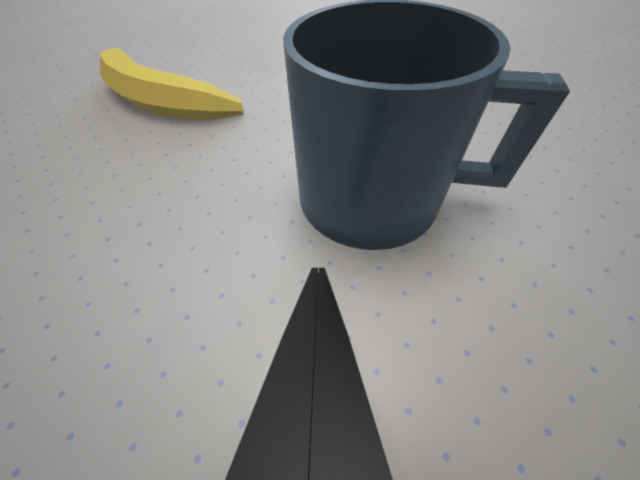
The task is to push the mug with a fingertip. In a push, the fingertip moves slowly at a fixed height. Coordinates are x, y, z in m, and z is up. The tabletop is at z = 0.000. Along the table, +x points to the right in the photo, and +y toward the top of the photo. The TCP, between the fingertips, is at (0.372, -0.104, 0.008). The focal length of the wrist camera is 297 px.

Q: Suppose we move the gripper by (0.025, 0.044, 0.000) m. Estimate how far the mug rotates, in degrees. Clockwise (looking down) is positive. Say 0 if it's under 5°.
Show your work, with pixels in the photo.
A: The push goes from (318, 280) to (364, 208).
In the photo, it goes mostly up.
The center of mass is at (387, 145). Projected to the push's height, it's at (379, 184).
The push's line passes through the center of mass.
Pushing up, through the center of mass, slides it with almost no turn.
Answer: 0

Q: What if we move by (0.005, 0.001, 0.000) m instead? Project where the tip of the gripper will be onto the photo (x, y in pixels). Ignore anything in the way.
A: (330, 278)

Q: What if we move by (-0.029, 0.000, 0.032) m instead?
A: (238, 238)
